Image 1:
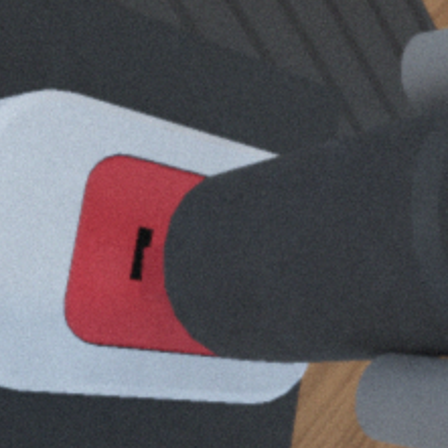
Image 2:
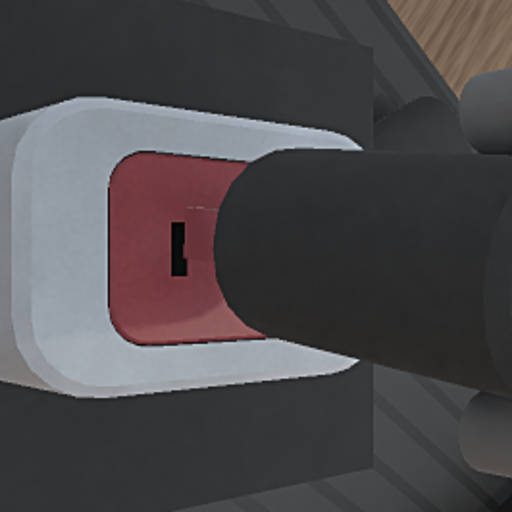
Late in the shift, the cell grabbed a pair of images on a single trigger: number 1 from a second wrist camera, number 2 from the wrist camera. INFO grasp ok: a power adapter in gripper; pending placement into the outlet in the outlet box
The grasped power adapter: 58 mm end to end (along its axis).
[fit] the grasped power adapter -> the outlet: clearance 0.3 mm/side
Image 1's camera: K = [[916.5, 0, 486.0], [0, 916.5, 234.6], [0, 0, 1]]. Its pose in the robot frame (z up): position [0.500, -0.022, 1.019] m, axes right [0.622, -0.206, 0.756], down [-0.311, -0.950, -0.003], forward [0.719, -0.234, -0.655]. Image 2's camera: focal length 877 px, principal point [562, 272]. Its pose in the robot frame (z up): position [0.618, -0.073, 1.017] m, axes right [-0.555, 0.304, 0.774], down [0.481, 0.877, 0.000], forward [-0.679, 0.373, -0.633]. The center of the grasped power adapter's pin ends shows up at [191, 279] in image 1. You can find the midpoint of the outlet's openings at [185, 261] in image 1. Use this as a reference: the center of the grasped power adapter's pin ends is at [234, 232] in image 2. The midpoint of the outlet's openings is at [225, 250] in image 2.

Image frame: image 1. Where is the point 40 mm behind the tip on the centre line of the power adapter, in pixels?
[396, 247]
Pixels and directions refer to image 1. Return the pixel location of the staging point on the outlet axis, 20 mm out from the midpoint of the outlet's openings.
[276, 264]
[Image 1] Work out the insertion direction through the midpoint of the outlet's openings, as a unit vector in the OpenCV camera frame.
[-0.76, 0.00, 0.65]
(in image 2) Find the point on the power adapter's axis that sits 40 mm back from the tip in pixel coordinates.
[452, 262]
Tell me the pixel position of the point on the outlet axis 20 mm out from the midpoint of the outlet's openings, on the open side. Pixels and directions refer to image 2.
[315, 247]
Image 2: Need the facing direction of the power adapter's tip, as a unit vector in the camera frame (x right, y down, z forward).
[-0.79, -0.11, 0.60]
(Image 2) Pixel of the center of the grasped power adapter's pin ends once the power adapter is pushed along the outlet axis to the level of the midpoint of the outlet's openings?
[225, 232]
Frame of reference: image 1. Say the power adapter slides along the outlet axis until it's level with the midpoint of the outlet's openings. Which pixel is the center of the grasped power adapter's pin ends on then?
[182, 279]
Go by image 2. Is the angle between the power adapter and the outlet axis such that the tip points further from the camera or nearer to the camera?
Nearer
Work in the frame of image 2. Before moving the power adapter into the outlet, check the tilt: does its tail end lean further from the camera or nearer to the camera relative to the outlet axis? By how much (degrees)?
Further, 2°
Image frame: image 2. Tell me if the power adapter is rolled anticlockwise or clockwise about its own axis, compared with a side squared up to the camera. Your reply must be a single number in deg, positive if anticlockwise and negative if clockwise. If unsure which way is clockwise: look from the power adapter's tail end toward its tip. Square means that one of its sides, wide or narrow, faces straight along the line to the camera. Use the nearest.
7
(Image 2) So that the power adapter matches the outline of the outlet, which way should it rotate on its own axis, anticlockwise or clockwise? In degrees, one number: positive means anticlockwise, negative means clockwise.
-2
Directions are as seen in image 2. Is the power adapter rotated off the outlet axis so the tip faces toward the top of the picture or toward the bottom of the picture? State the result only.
Up
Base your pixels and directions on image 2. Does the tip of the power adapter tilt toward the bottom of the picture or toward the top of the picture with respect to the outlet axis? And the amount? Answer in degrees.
Up, 6°
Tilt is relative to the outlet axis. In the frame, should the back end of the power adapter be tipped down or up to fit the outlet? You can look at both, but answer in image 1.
down
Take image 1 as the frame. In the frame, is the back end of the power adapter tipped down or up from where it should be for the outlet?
up
